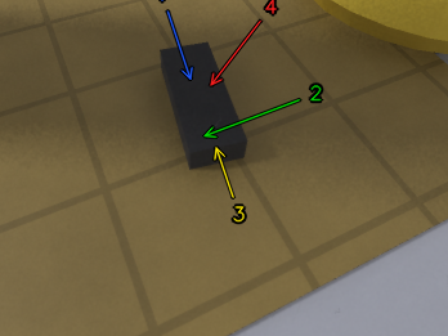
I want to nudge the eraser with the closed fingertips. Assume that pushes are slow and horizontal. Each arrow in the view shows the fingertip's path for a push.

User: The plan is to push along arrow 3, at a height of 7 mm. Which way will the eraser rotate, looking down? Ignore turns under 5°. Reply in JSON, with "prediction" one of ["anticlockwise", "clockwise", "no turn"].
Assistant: {"prediction": "no turn"}
